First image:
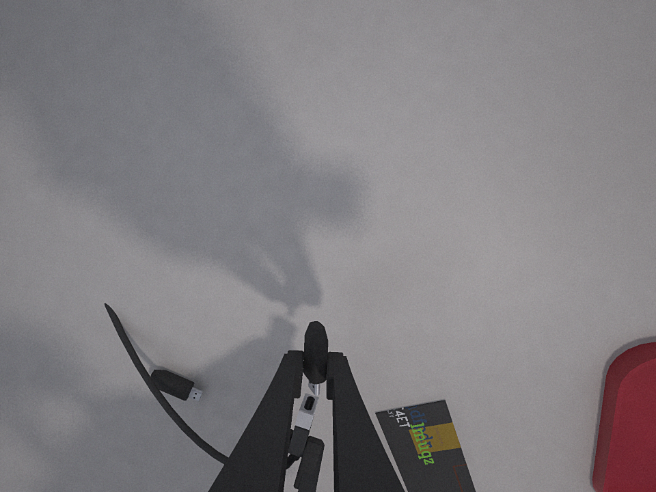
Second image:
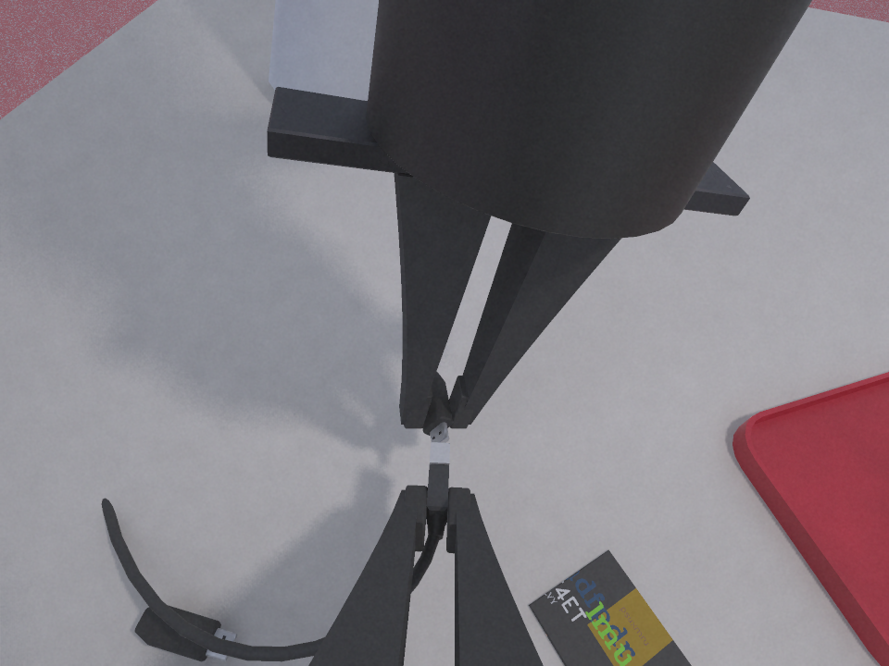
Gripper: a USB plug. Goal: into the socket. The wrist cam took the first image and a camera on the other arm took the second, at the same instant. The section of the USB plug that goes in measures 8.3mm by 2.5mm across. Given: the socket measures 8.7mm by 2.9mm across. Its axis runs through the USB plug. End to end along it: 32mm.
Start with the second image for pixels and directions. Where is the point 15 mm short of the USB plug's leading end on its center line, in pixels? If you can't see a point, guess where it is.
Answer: (435, 409)
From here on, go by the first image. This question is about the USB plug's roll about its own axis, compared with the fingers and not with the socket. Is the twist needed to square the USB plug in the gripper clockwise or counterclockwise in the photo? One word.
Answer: clockwise
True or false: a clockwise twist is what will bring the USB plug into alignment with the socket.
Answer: True
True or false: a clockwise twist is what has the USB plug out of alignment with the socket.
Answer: False
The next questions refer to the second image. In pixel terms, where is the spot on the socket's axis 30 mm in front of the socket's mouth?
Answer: (443, 384)
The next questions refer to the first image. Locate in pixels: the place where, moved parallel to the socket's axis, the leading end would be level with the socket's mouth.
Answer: (311, 399)
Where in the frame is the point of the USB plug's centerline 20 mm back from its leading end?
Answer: (315, 349)
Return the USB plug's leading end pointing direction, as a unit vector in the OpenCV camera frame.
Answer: [-0.05, 0.96, 0.26]
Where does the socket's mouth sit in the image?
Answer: (309, 403)
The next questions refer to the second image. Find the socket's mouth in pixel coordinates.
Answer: (440, 451)
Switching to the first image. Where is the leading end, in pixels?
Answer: (313, 390)
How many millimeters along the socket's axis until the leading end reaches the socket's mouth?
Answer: 4.9 mm
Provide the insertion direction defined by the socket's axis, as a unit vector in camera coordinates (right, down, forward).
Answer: [-0.24, 0.93, 0.27]
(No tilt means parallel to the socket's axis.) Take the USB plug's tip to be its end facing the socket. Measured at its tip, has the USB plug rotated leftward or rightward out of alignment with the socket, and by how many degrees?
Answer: Rightward, 11°
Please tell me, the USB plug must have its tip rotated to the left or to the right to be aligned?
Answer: To the left.
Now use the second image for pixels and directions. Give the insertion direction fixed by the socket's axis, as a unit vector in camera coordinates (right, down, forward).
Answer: [-0.04, 0.70, -0.71]
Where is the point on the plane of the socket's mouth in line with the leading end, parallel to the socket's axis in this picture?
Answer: (440, 456)
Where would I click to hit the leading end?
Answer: (440, 444)
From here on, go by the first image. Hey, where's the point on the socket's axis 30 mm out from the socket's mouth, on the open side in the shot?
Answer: (325, 344)
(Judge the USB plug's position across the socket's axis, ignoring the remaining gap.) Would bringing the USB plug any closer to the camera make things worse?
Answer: No
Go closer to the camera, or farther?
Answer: Closer.
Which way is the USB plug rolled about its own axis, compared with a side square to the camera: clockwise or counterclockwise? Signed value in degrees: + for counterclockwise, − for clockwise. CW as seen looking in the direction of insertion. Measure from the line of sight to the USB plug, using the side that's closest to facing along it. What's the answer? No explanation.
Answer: +28
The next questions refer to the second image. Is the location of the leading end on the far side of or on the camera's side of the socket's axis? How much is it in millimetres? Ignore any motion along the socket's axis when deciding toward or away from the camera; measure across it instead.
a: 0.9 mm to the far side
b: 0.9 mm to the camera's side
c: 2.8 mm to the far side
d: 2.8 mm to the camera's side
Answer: c
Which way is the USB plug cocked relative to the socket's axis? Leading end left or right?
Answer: right
